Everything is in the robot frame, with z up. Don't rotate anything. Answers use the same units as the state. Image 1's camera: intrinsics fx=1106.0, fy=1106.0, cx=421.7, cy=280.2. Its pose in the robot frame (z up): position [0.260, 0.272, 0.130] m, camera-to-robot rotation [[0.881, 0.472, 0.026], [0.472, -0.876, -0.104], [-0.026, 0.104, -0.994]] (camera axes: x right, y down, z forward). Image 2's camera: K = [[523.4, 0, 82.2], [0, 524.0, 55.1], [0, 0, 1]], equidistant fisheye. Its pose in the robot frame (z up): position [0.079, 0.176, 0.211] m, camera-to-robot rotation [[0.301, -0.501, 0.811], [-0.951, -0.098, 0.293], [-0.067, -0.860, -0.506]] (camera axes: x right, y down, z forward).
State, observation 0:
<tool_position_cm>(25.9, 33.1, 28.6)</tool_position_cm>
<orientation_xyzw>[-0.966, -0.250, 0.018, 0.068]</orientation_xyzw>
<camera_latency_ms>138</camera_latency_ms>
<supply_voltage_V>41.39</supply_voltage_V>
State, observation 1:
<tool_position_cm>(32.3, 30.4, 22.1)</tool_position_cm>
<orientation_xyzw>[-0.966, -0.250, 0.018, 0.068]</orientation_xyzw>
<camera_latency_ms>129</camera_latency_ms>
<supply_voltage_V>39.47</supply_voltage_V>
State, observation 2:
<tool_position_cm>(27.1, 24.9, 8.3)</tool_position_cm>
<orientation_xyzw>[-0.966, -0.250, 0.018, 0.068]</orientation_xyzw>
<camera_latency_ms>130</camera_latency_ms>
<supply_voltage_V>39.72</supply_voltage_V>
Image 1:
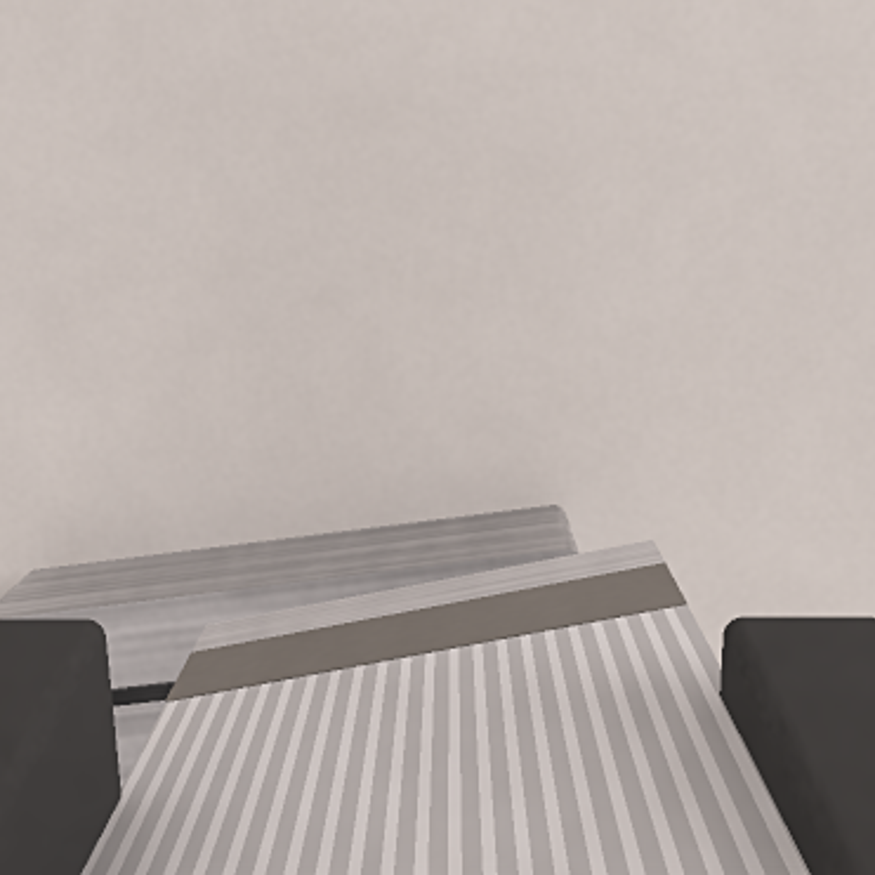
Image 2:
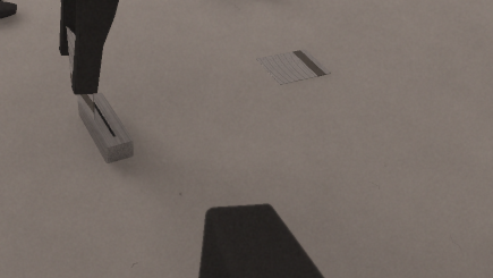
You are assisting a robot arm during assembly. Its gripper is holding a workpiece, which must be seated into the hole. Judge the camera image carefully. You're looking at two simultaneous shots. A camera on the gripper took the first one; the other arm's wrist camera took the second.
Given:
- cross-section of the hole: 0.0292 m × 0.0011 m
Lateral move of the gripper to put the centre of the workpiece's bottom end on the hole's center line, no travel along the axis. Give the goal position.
(26.6, 23.7, 8.3)
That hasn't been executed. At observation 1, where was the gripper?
(32.3, 30.4, 22.1)
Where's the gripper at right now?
(27.1, 24.9, 8.3)
